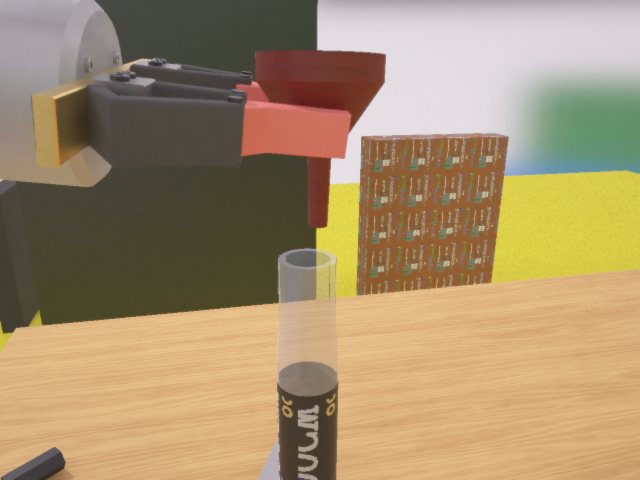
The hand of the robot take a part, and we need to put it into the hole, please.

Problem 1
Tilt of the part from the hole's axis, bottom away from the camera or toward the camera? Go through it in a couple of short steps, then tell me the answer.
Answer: If it were straight, the part would be seen about 73° from end-on
It's seen about 75° from end-on
Its rear end leans 75 - 73 = 2° away from the camera, so its bottom points toward the camera
Final answer: Toward
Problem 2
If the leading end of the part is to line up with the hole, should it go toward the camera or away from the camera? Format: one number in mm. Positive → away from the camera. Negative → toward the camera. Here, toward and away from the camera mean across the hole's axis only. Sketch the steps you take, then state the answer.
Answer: Bottom at (318, 225), hole at (307, 258)
Gap along the axis ≈ 14.4 mm
Pushed straight in, it lands at (317, 258)
Its miss has a component of 0.2 px away from the camera
Scale that way ≈ 0.83 px/mm
Offset = 0.2 / 0.83 = 0.2 mm
Final answer: -0.2
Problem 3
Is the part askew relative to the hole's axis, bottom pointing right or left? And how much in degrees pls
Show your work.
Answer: Bottom at (318, 225)
50 mm back along its center line: (320, 101)
If it were straight, that would be at (318, 101)
The difference has a component of 1.3 px right
At about 2.59 px/mm, that's 1.3 / 2.59 = 0.5 mm
Its rear end leans asin(0.5 / 50) = 1° that way, so its bottom points left
Final answer: Left, 1 degree
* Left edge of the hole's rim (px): (284, 258)
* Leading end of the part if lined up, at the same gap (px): (307, 225)
